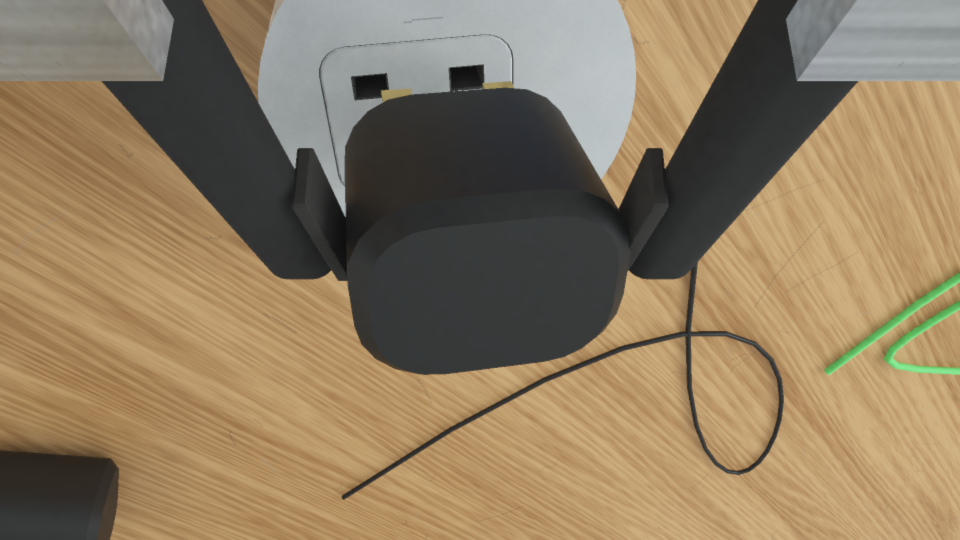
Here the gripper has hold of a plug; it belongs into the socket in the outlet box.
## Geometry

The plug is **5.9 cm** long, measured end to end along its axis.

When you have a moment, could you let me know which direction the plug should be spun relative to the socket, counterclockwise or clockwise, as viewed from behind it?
Counterclockwise

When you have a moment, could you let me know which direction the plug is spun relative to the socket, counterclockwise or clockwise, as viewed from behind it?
Clockwise

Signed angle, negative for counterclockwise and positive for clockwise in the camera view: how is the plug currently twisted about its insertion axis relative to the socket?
2°

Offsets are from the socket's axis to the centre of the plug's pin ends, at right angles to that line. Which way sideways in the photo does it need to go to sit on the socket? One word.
left
